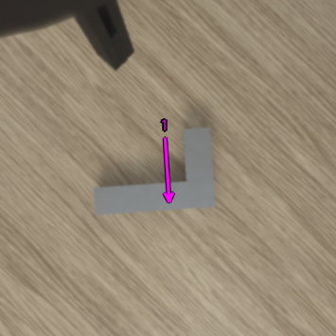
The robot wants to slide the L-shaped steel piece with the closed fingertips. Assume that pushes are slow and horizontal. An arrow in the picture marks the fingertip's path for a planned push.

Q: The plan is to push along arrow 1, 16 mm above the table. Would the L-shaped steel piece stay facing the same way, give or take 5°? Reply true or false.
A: true
